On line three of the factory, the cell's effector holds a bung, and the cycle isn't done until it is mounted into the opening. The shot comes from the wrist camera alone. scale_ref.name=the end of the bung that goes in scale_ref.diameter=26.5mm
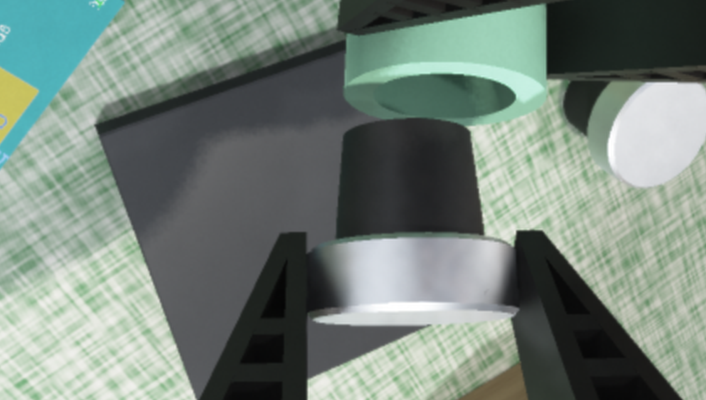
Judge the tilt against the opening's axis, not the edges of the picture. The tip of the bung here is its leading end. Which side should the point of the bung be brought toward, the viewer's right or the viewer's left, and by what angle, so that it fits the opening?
The viewer's right, 3.6°

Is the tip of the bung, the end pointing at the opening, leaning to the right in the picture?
No

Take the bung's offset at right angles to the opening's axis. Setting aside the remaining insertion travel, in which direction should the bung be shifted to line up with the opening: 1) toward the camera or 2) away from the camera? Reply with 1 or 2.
2

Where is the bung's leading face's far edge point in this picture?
[407, 152]

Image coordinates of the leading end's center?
[406, 136]

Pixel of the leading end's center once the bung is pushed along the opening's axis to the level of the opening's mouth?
[407, 92]

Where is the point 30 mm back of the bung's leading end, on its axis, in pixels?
[411, 300]

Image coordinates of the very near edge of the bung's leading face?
[405, 118]

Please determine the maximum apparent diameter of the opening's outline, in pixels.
143 px

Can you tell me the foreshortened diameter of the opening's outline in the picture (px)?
45 px

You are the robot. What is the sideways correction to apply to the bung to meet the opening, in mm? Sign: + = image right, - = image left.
+6.8 mm

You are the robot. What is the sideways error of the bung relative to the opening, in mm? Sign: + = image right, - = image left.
-6.8 mm

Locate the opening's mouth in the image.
[443, 97]
